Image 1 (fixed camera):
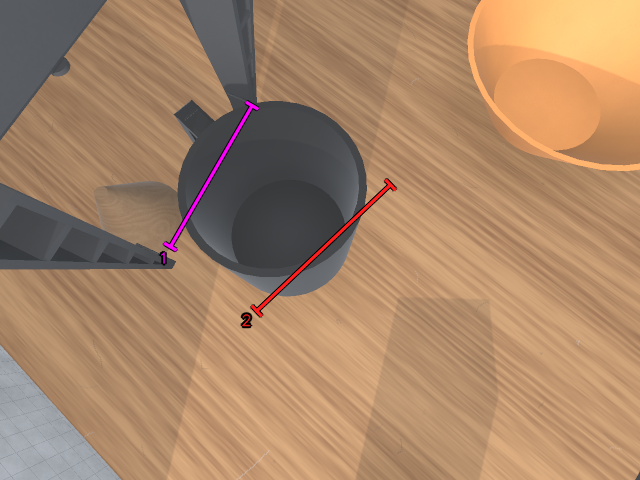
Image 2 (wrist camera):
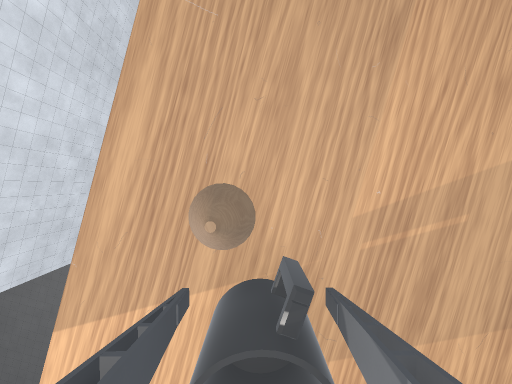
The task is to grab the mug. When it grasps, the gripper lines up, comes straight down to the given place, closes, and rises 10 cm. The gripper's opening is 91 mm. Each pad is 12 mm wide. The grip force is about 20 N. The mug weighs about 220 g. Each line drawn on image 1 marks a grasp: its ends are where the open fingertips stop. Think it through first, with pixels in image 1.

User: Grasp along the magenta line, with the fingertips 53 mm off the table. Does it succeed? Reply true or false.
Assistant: Open fingertips: (170, 246) and (252, 105)
Way in: clear.
The fingers overlap it by 32 mm from their tips.
Width at the pads: 11 mm
Once gripped, the pads press on it head-on.
Weight: about 220 g
Center of mass: (276, 211), 34 mm horizontally from the middle of where it's gripped
The pads can hold that.
Answer: true
